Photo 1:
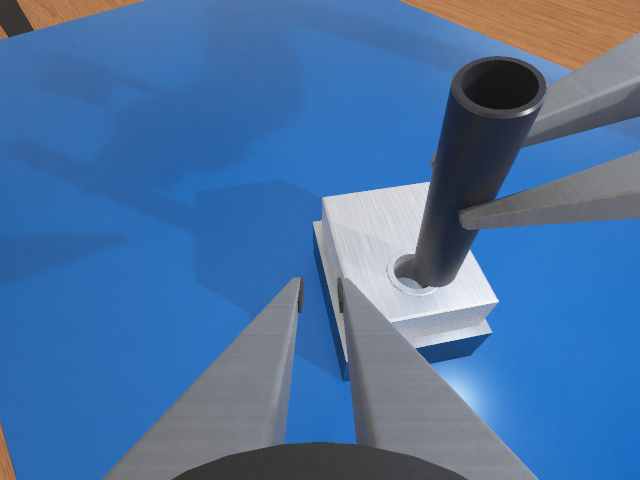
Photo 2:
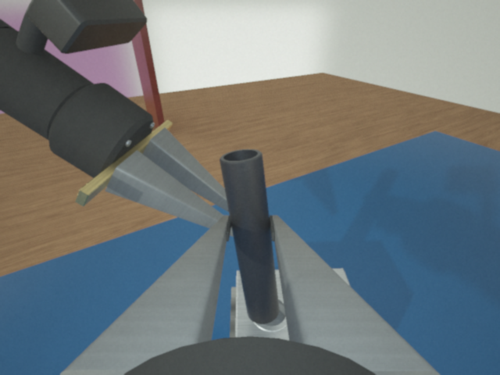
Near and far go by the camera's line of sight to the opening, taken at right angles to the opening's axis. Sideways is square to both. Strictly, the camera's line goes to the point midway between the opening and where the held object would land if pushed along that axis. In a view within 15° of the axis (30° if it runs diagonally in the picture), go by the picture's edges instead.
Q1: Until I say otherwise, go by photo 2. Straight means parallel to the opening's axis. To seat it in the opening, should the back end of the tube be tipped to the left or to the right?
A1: right
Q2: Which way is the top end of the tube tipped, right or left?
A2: It's tipped left.
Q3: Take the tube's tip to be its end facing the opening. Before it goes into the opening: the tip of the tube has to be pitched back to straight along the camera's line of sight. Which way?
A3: Away from the lens
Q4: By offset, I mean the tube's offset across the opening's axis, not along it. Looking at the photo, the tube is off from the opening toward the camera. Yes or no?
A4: Yes
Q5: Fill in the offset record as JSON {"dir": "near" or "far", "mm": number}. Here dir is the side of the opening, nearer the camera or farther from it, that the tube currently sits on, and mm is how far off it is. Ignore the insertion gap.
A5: {"dir": "near", "mm": 7}
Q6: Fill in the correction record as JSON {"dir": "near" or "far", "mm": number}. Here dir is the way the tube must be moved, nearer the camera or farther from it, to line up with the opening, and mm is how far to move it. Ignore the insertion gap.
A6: {"dir": "far", "mm": 7}
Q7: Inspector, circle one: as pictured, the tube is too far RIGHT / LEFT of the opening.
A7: Left
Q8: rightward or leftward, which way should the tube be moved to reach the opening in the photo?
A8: rightward
